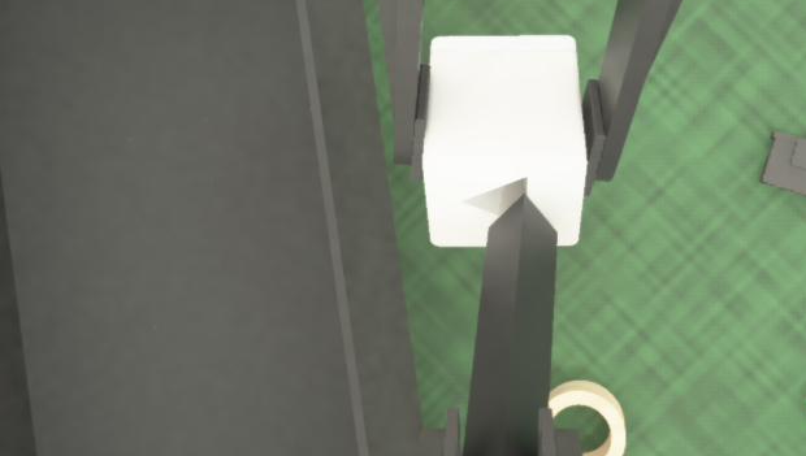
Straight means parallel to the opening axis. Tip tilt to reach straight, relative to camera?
2° away from the camera.
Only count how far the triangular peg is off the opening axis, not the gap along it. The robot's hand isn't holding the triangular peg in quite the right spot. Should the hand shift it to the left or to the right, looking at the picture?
It should shift it to the left.
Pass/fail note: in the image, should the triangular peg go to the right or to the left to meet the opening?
To the left
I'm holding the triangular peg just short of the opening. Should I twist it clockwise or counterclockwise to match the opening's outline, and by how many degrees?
Clockwise, 30 degrees.
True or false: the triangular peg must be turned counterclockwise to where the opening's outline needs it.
False
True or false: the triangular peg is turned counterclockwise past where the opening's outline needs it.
True
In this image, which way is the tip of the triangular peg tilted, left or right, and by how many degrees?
Right, 5 degrees
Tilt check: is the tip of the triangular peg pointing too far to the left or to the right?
right
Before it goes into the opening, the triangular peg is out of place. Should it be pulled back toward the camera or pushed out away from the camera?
Pulled back
